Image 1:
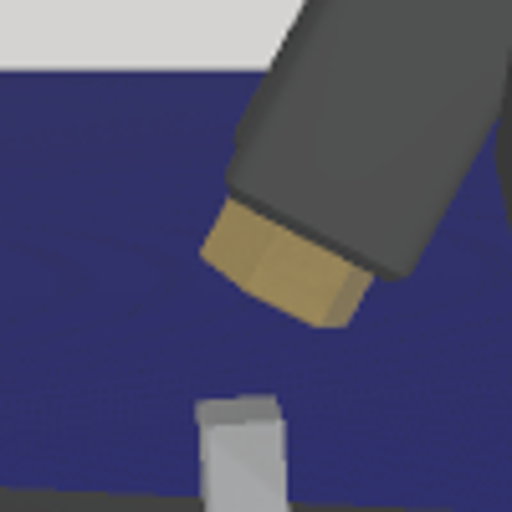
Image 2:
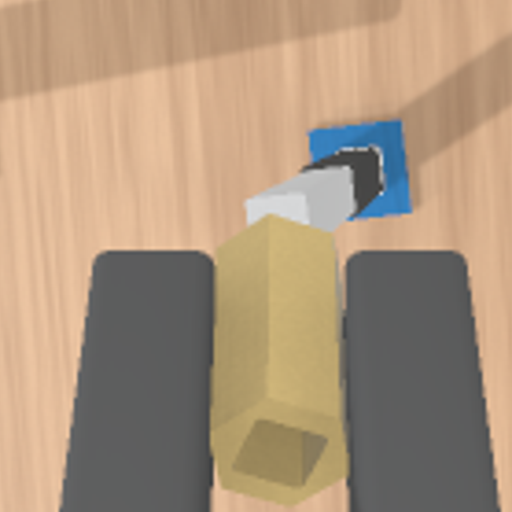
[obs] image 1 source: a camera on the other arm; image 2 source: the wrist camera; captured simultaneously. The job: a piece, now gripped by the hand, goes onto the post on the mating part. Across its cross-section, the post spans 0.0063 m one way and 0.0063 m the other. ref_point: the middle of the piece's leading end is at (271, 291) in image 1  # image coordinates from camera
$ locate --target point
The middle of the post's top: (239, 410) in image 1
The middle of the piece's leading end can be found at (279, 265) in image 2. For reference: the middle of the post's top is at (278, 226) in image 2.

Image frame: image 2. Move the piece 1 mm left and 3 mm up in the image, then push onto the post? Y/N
No. Tilt the piece's tail end 6° left and 31° up in the image, pivoting on its leading end. Turn it 30° counterclockwise, as seen from its tail end. Then make that move, and guide it straight on.

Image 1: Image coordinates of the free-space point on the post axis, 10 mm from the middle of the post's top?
(231, 292)

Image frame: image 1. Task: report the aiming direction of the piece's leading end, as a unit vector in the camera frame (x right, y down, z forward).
[-0.45, 0.87, 0.17]

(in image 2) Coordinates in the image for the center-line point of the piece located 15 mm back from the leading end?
(279, 365)

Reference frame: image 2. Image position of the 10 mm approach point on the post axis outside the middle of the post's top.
(265, 234)

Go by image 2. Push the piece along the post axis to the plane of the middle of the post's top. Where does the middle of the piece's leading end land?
(291, 256)

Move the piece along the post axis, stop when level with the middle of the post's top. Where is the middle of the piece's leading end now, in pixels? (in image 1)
(278, 403)
